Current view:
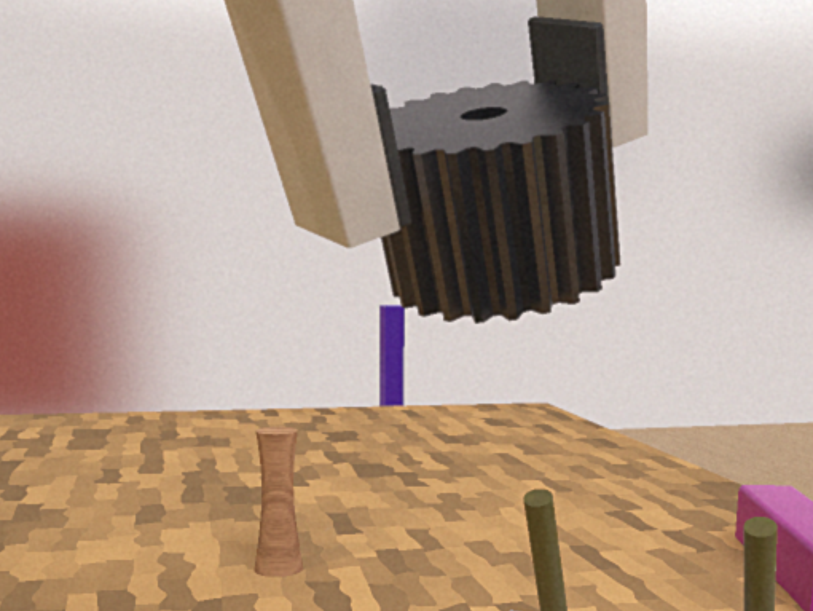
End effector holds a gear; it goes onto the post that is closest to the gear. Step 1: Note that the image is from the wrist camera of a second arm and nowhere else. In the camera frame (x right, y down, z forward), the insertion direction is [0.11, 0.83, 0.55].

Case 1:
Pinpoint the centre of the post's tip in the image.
(538, 497)
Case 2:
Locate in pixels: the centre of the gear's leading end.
(505, 270)
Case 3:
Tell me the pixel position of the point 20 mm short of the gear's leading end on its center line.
(486, 133)
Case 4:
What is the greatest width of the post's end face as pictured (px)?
30 px
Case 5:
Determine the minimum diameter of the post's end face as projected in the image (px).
18 px
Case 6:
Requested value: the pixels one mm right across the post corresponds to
5.9
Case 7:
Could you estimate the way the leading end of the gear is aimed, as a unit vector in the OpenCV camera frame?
[0.11, 0.83, 0.55]
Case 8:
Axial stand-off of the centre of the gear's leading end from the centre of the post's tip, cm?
4.20 cm
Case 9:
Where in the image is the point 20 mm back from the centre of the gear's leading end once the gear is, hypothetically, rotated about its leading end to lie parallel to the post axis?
(486, 133)
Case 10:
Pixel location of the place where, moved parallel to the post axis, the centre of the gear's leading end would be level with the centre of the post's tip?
(537, 499)
